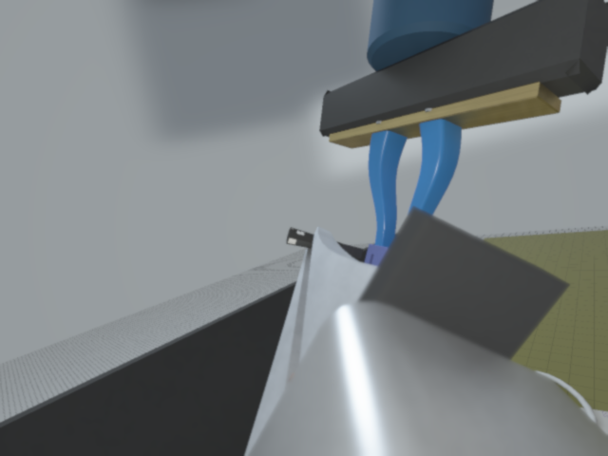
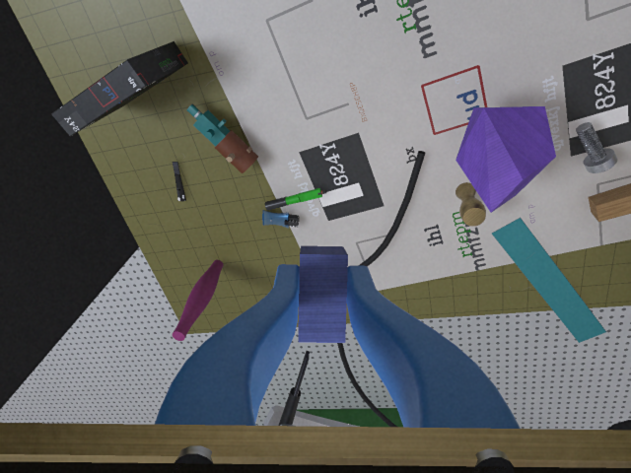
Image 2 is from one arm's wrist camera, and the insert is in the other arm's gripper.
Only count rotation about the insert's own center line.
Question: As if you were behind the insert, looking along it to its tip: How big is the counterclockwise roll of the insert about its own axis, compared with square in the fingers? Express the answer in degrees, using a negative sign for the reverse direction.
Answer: +21

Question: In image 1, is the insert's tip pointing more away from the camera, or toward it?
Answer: Away

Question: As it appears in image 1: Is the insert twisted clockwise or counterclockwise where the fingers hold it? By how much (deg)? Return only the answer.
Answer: 21 deg counterclockwise
